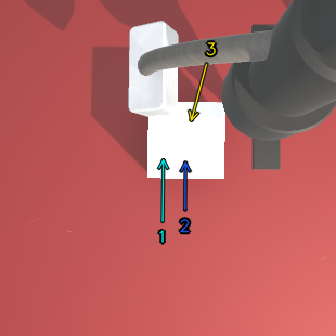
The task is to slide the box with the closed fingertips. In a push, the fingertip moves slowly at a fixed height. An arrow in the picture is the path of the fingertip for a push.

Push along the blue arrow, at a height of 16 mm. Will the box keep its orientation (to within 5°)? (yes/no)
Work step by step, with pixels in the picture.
The push goes from [185, 210] to [185, 162].
In the picture, it goes mostly up.
The center of mass is at [185, 142].
The push's line passes through the center of mass.
Pushing up, through the center of mass, slides it with almost no turn.
Answer: yes
